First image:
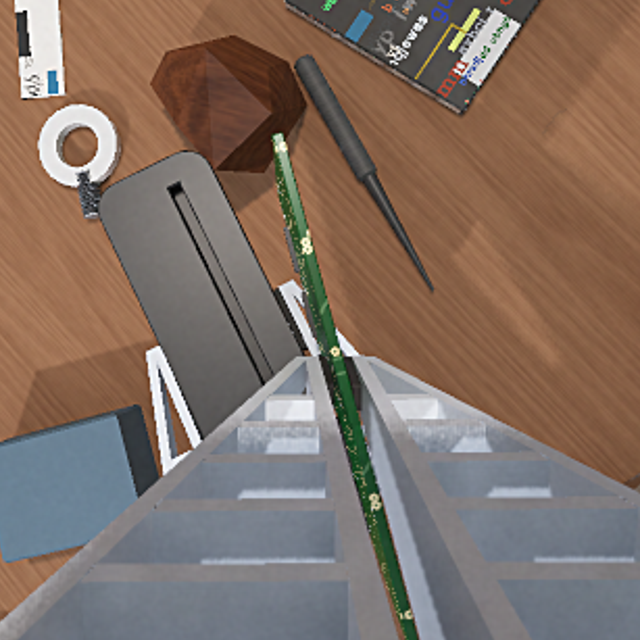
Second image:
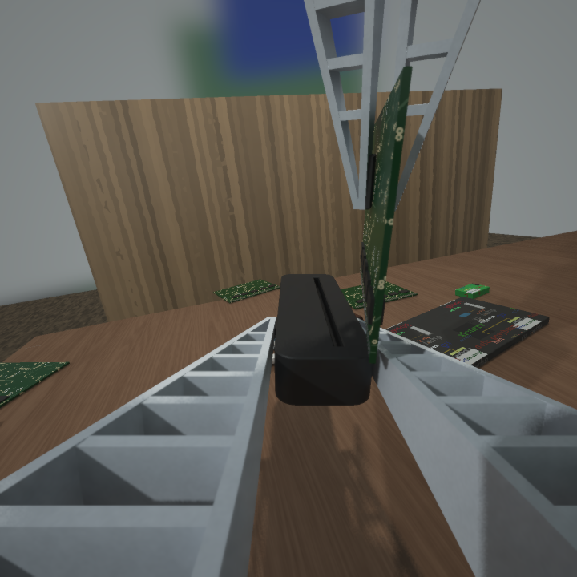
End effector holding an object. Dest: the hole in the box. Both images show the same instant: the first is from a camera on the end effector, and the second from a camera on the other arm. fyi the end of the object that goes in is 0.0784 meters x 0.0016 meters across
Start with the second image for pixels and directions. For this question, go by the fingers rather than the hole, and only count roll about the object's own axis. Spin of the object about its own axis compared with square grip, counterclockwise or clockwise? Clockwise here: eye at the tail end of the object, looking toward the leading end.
counterclockwise
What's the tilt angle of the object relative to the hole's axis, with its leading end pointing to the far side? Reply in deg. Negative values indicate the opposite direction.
4
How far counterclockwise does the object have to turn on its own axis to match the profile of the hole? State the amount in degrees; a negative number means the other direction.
11
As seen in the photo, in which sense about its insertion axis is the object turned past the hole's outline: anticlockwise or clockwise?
clockwise
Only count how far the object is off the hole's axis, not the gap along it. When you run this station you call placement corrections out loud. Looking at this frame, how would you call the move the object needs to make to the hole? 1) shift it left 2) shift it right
1
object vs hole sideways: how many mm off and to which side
17 mm, right
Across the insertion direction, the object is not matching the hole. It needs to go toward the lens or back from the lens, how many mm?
Back from the lens, 10 mm.
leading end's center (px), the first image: (324, 356)
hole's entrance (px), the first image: (245, 333)
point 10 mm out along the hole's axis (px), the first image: (242, 333)
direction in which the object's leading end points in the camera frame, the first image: [0.02, 0.00, 1.00]
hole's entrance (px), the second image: (324, 300)
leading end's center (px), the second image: (365, 302)
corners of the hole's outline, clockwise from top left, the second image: (313, 277), (318, 277), (343, 345), (334, 345)
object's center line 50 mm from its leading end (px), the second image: (379, 162)
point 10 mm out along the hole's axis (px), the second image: (324, 278)
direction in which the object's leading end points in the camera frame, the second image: [0.01, 0.93, 0.37]
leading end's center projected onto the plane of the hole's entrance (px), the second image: (364, 312)
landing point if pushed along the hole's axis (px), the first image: (324, 355)
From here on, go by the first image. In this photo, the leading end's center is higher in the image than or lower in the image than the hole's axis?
lower
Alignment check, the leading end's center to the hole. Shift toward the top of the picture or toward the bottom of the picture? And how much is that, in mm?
up, 5 mm
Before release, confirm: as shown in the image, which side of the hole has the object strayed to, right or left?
Right
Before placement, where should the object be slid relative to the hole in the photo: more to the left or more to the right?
It should be slid more to the left.
